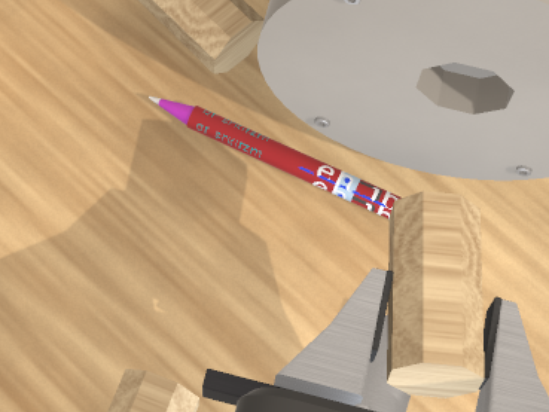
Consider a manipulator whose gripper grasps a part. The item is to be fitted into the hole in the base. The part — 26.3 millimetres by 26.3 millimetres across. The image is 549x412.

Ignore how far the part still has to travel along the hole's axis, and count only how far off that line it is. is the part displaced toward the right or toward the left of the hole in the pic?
toward the left

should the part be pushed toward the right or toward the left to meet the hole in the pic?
toward the right

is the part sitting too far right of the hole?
no

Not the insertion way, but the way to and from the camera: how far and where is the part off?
3.2 mm too close to the camera

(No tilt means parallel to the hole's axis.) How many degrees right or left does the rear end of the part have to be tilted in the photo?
10° left.

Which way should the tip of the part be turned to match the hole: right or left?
Right

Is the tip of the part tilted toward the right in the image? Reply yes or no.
no

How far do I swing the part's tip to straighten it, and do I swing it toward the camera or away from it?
4°, toward the camera

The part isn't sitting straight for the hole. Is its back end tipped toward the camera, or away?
Toward

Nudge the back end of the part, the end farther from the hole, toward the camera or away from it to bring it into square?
Away from it
